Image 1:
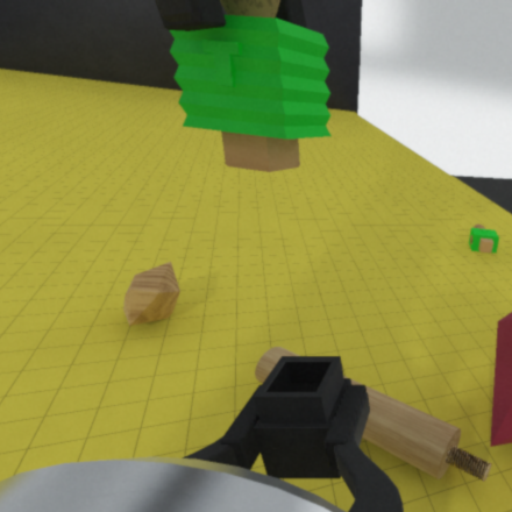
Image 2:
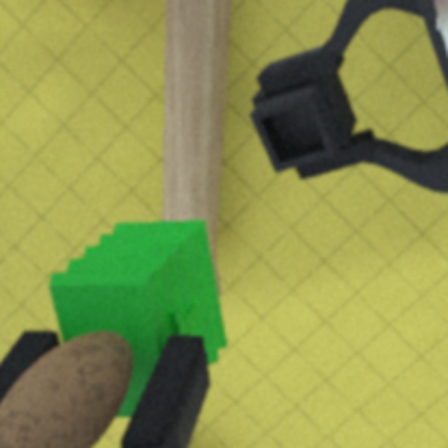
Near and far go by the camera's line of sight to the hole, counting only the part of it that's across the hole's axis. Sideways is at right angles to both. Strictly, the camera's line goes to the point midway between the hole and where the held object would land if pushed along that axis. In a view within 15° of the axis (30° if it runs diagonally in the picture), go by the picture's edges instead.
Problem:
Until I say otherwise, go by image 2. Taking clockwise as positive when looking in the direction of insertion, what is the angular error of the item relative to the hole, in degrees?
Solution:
13°

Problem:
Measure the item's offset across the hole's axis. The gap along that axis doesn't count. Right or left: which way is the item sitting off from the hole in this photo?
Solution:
left

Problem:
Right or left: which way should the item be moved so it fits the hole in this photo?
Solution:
right

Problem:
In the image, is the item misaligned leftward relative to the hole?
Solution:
Yes

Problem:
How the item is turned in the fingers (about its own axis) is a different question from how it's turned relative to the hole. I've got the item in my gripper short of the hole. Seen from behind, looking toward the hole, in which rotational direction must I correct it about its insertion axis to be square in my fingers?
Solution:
Clockwise

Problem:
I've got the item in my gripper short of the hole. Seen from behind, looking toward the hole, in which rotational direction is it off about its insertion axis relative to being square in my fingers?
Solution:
Counter-clockwise

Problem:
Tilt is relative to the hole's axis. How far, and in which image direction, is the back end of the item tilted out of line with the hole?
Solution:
6° to the left

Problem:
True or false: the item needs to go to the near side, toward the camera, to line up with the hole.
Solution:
True
